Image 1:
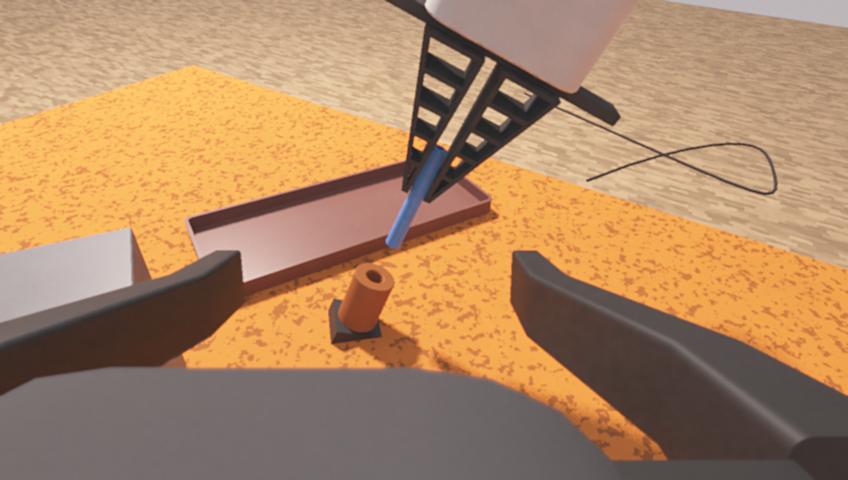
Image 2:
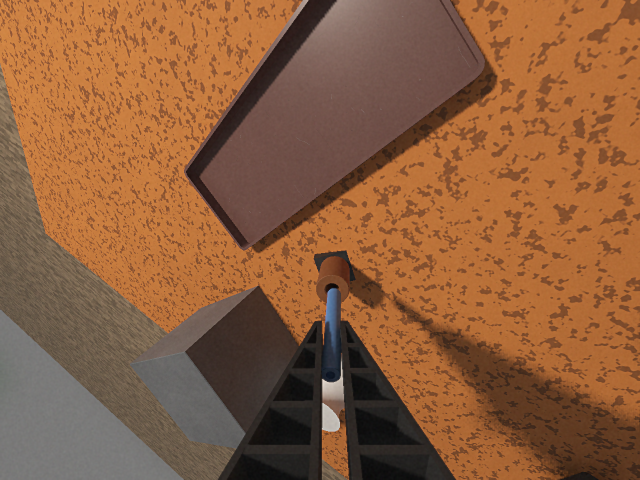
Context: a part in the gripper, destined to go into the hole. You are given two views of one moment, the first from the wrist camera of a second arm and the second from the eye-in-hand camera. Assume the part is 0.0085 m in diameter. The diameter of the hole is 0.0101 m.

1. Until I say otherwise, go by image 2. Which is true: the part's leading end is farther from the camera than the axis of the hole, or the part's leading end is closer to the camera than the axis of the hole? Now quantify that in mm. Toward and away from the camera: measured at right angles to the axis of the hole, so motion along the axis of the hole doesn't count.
Closer, 8.7 mm
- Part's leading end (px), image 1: (392, 243)
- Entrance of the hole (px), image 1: (375, 276)
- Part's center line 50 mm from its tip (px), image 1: (428, 170)
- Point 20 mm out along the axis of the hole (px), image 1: (387, 249)
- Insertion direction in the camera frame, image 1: [-0.38, 0.78, 0.50]
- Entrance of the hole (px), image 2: (332, 290)
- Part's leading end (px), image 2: (334, 294)
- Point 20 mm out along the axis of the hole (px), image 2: (330, 306)
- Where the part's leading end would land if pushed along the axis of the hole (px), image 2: (335, 279)
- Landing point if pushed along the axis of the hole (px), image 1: (381, 269)
